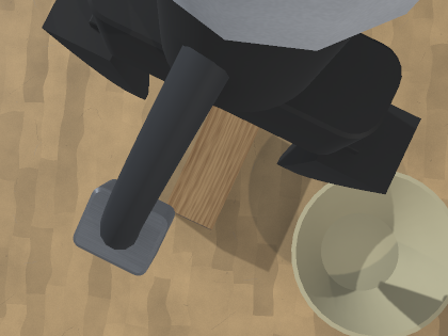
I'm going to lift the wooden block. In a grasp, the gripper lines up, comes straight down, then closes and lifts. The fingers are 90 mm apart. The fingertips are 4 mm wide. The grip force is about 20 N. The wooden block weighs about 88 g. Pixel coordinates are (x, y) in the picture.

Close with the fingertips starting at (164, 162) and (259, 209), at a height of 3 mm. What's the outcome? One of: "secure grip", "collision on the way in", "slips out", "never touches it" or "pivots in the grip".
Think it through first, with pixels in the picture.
Way in: clear.
The fingers overlap it by 33 mm from their tips.
Width at the pads: 41 mm
Once gripped, the pads press on it head-on.
Weight: about 88 g
Center of mass: (213, 164), 15 mm horizontally from the middle of where it's gripped
The pads can hold that.
Answer: secure grip
